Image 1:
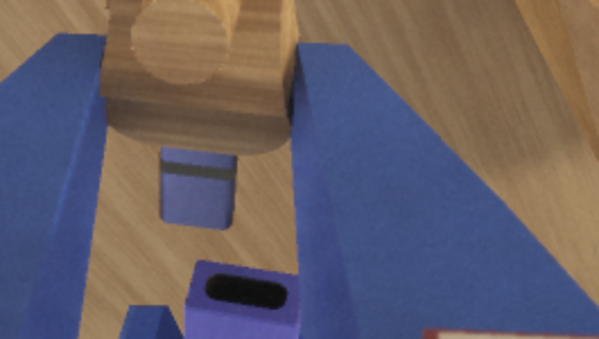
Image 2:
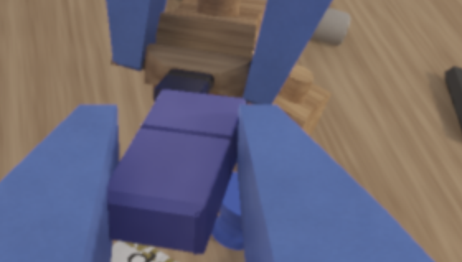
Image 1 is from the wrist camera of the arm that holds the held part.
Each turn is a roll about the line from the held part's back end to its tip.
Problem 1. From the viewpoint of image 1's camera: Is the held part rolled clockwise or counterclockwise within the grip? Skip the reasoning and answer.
clockwise

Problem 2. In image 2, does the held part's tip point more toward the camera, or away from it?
toward
